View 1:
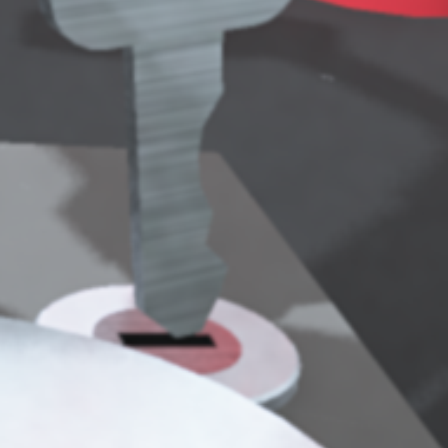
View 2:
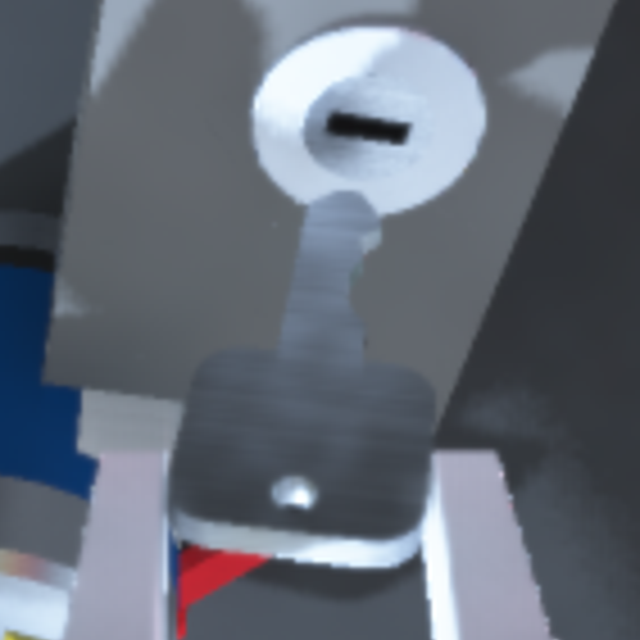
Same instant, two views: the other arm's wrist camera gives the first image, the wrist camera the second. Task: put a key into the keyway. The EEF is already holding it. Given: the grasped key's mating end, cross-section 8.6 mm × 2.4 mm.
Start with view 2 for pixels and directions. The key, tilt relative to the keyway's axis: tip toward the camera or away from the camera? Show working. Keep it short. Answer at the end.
If it were straight, the key would be seen about 39° from end-on
It's seen about 36° from end-on
Its rear end leans 39 - 36 = 3° toward the camera, so its tip points away from the camera
Answer: Away
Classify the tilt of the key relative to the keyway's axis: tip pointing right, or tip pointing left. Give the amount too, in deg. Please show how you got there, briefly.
Tip at (349, 199)
50 mm back along its center line: (289, 531)
If it were straight, that would be at (379, 555)
The difference has a component of 86.3 px left
At about 11.36 px/mm, that's 86.3 / 11.36 = 7.6 mm
Its rear end leans asin(7.6 / 50) = 9° that way, so its tip points right
Answer: 9° right
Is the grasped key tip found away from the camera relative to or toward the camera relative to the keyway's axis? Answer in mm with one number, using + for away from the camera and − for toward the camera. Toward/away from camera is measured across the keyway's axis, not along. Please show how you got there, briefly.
View 2: tip at (349, 199), keyway at (368, 128)
View 1: tip at (183, 329), keyway at (167, 340)
Let g be the gap along the axis, d the offset away from view 2's camera, and s the offset to the right in view 2
s ≈ -2.8 mm
In view 2 it looks 7.6 mm out along the axis: 0.6 g + 0.8 d + 0.01 s = 7.6
In view 1 it looks 1.2 mm out along the axis: 0.9 g - 0.35 d + 0.25 s = 1.2
Solving: g = 4.5 mm, d = 6.2 mm
Answer: 6.2
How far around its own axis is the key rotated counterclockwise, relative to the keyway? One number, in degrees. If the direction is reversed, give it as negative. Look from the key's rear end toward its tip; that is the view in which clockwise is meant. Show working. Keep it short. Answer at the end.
Across its tip, its midline runs from (337, 198) to (360, 200)
Matched to the keyway, that would run from (338, 196) to (360, 202)
So it's rolled about 11° counterclockwise
Answer: 11
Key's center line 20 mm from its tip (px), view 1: (176, 123)
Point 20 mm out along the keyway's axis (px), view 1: (195, 145)
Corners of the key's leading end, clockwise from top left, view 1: (165, 327), (190, 321), (201, 331), (176, 337)
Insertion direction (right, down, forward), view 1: [-0.13, 0.95, 0.27]
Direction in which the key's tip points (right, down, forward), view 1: [0.03, 0.95, 0.30]
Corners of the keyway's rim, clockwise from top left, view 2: (330, 110), (412, 123), (404, 146), (323, 133)
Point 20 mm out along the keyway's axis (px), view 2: (380, 245)
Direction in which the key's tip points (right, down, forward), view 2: [0.16, -0.64, 0.75]
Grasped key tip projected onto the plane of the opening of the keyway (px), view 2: (347, 174)
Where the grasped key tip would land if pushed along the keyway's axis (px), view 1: (177, 373)
